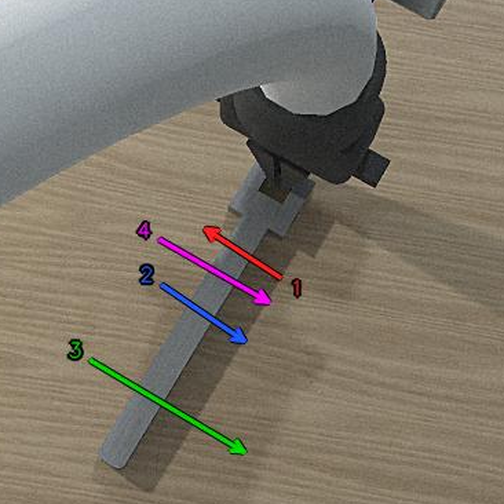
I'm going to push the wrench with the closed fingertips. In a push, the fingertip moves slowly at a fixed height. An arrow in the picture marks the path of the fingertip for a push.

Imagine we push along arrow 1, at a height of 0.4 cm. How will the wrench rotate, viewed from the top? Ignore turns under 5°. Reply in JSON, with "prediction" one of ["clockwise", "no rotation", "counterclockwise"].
{"prediction": "counterclockwise"}
